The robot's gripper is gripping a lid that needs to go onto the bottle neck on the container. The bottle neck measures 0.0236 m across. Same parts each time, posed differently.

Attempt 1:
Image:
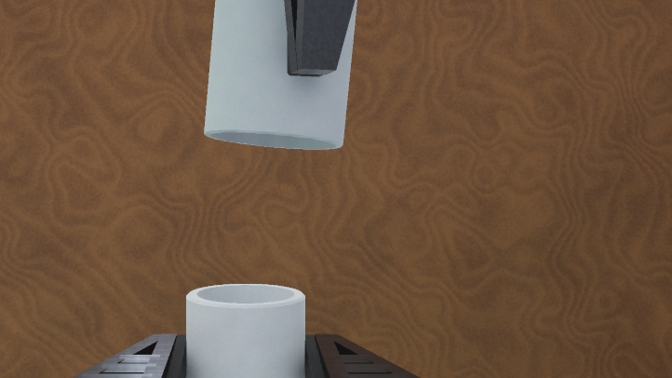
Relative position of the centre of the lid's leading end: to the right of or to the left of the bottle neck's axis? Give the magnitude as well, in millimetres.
5 mm right
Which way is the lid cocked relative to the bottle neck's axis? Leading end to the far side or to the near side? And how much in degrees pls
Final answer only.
2° to the near side
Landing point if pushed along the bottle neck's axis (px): (272, 291)

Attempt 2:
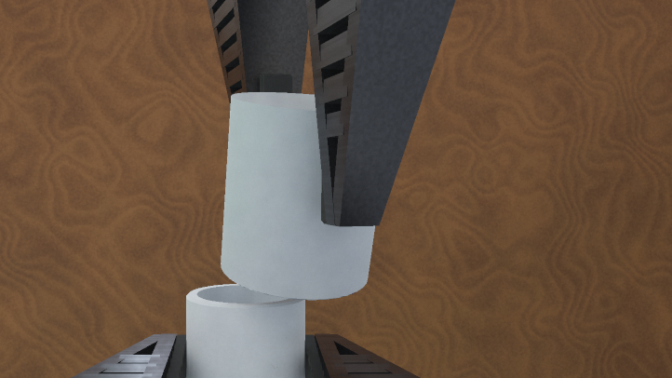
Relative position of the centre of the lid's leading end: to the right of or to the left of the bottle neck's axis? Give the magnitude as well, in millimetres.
9 mm right
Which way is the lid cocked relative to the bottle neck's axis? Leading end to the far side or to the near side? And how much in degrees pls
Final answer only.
13° to the far side
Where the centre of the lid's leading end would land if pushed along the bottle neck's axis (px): (293, 299)

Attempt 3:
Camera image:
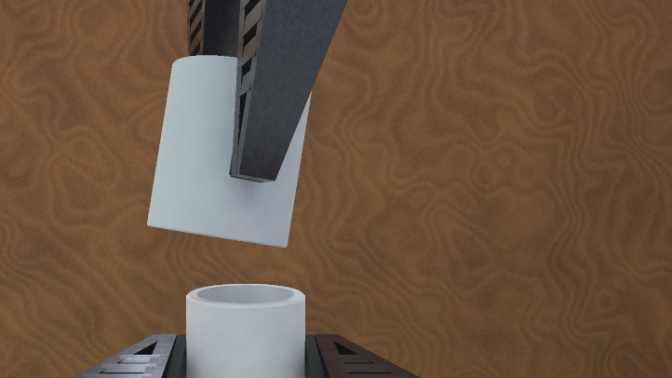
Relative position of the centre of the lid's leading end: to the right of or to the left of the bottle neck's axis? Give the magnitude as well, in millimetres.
6 mm left
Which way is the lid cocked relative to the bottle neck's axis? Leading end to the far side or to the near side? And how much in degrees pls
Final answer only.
5° to the near side
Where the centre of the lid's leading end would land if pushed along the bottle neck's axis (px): (217, 294)
